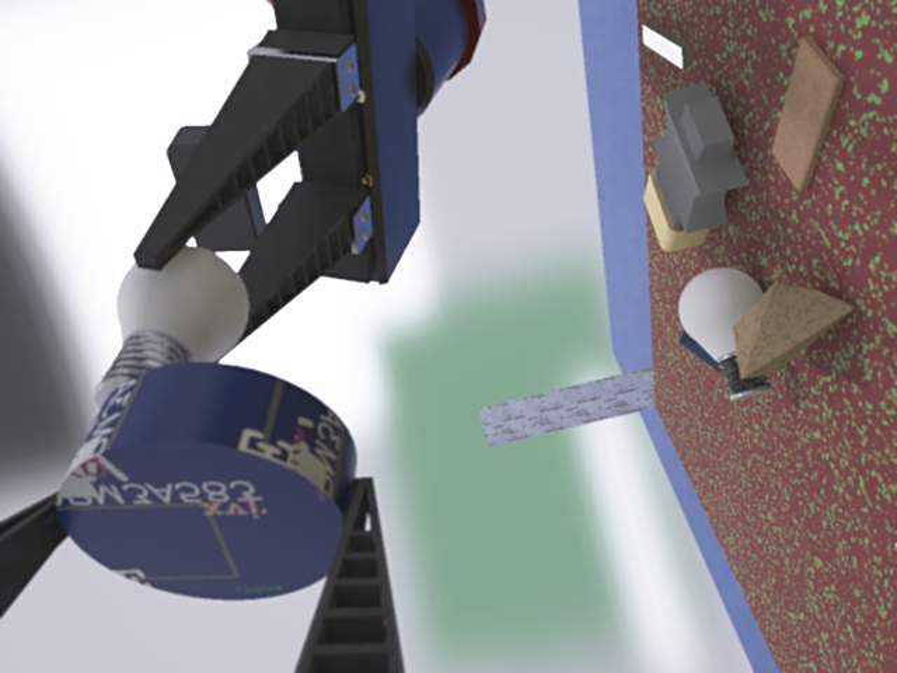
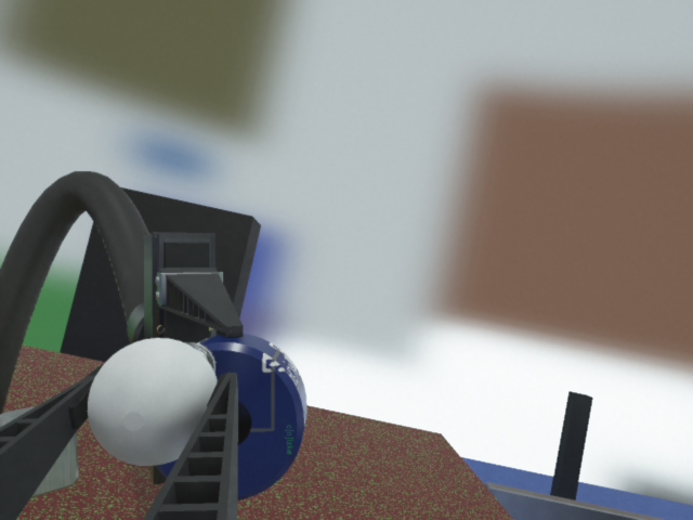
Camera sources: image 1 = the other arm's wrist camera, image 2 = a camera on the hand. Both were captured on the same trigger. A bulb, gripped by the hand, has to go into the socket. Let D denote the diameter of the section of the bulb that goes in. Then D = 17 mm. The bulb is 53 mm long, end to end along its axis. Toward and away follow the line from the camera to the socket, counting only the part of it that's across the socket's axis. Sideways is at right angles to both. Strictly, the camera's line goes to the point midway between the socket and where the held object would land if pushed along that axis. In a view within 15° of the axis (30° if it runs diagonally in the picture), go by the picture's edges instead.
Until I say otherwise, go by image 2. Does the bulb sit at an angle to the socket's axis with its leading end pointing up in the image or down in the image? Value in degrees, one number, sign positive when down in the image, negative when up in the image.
-1
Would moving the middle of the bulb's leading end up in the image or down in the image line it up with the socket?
down
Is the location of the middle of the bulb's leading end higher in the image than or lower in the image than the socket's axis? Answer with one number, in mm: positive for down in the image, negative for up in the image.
-20.9
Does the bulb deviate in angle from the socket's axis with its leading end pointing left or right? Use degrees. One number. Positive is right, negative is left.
-1
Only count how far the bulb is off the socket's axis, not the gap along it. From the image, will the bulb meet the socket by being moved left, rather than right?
No
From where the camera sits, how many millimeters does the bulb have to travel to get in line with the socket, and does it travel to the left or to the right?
10.8 mm, to the right
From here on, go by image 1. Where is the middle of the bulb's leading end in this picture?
[131, 406]
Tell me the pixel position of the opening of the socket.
[232, 448]
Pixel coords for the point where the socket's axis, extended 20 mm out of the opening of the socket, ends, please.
[251, 386]
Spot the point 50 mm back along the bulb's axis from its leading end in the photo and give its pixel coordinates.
[199, 278]
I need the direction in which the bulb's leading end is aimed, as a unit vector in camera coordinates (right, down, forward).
[-0.01, 0.64, -0.77]
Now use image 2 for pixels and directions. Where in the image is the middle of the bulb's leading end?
[191, 365]
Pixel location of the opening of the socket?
[226, 423]
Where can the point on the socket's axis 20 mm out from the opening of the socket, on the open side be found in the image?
[212, 444]
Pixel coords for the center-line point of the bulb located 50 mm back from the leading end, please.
[138, 416]
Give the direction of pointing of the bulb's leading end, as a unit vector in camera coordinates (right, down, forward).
[-0.05, -0.04, 1.00]
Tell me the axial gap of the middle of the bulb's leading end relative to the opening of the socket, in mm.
3.7 mm
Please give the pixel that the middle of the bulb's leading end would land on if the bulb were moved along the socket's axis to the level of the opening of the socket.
[194, 363]
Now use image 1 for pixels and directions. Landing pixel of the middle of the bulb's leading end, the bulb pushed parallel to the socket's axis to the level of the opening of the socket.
[125, 419]
